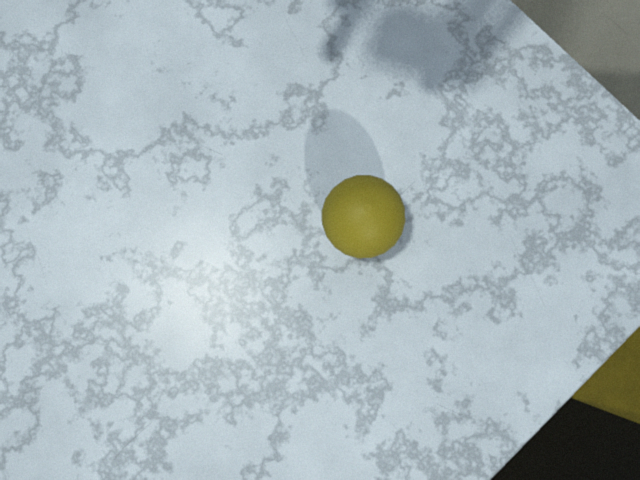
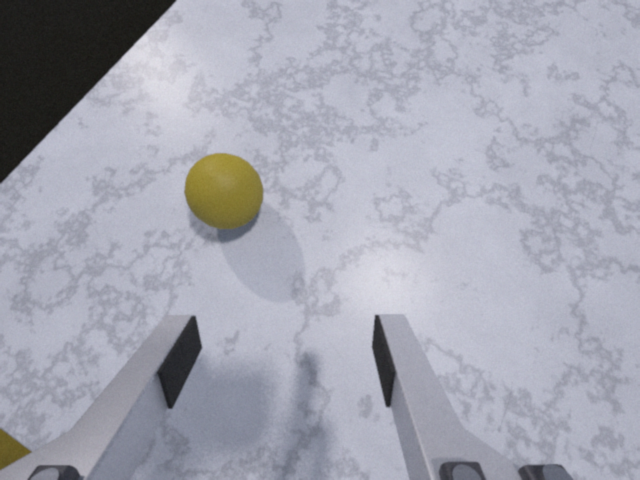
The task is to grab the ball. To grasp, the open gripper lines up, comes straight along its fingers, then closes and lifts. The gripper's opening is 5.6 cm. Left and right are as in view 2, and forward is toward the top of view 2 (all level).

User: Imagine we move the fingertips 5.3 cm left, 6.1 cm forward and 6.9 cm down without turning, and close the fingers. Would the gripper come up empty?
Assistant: Yes
